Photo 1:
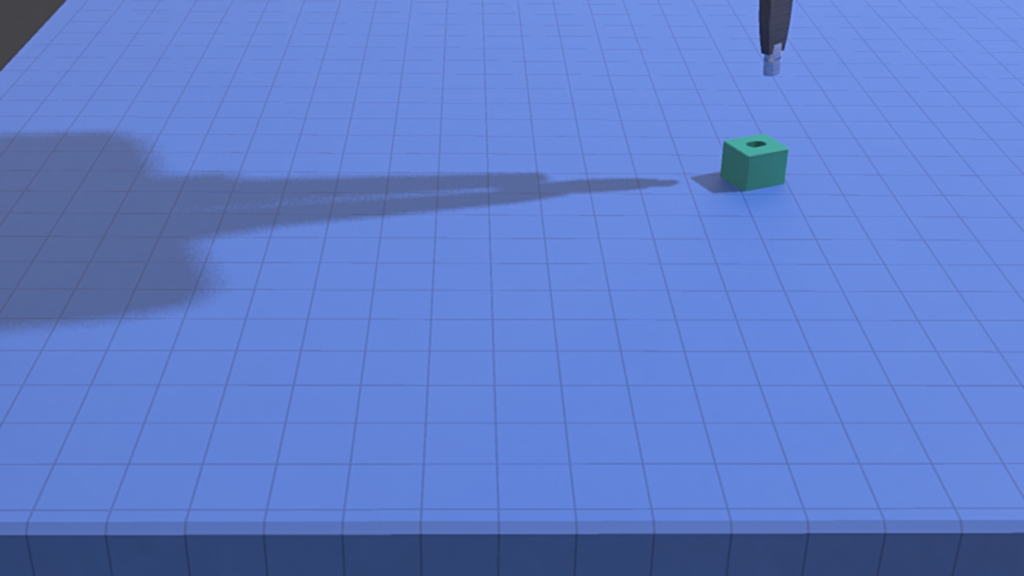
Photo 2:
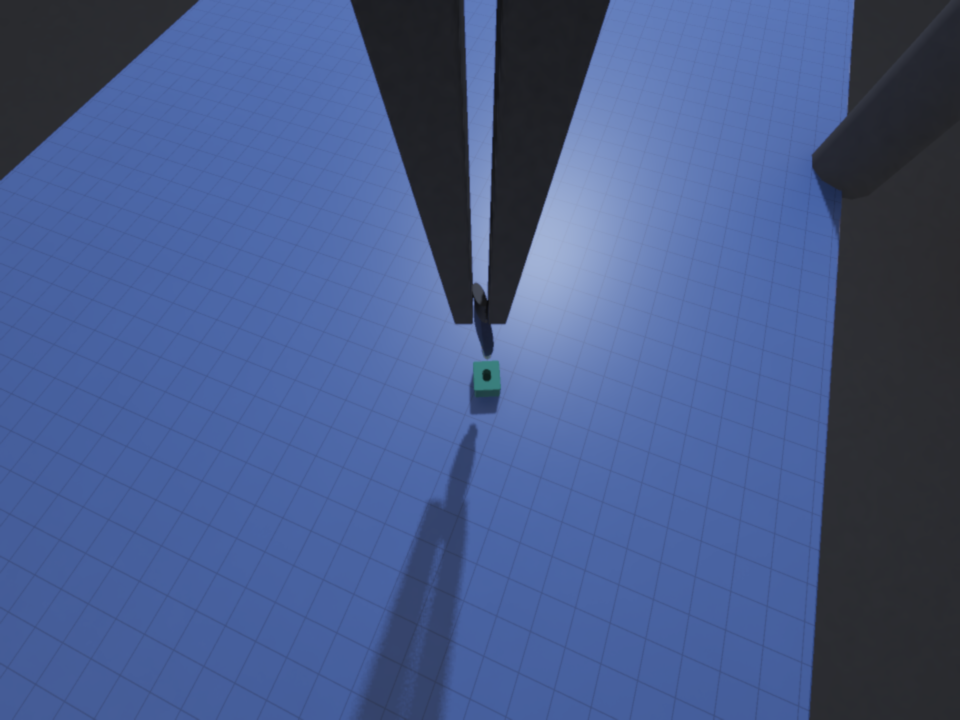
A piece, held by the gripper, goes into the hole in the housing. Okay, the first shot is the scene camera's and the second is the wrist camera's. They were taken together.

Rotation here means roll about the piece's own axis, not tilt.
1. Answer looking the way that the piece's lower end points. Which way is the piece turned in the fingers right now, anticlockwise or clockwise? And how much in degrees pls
anticlockwise, 19.6°
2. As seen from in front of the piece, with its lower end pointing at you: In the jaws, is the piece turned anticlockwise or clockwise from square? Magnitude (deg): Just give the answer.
clockwise, 19.6°
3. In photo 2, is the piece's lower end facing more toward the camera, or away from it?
away
